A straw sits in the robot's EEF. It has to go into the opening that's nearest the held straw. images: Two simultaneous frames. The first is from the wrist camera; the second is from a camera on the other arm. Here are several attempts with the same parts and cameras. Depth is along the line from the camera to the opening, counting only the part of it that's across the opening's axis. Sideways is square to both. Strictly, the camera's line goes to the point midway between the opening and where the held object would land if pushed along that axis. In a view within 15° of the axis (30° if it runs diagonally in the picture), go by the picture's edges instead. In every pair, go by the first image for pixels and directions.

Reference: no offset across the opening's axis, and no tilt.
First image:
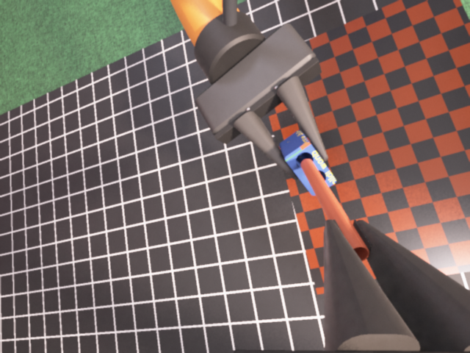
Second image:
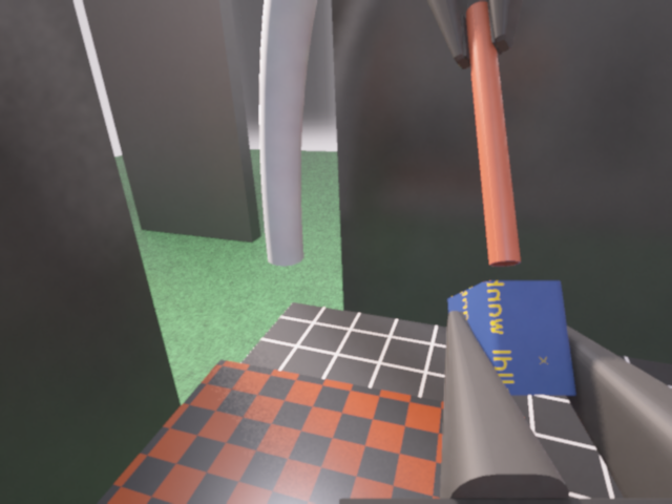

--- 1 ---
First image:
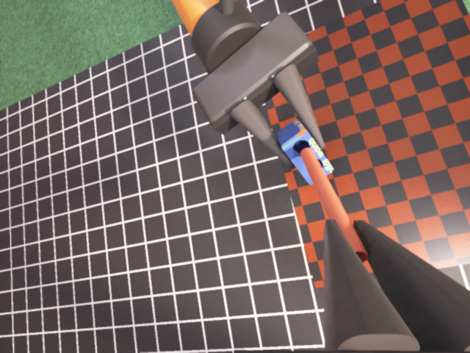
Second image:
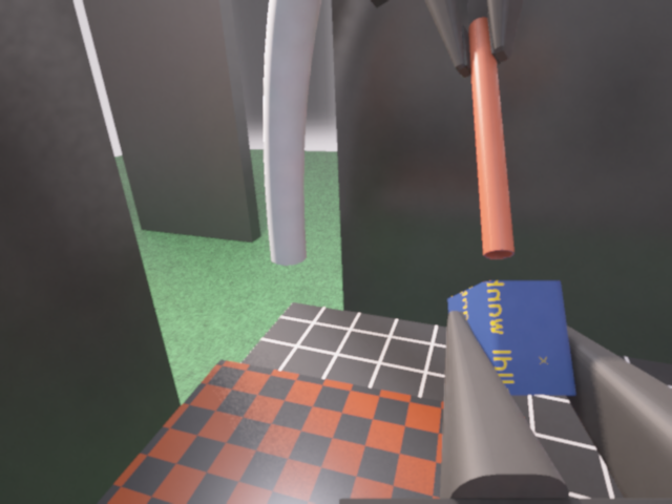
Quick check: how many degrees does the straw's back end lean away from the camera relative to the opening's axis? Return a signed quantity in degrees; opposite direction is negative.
6
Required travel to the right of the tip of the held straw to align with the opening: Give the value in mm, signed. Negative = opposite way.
-1.5
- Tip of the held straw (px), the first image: (306, 153)
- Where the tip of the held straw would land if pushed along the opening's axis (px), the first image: (303, 148)
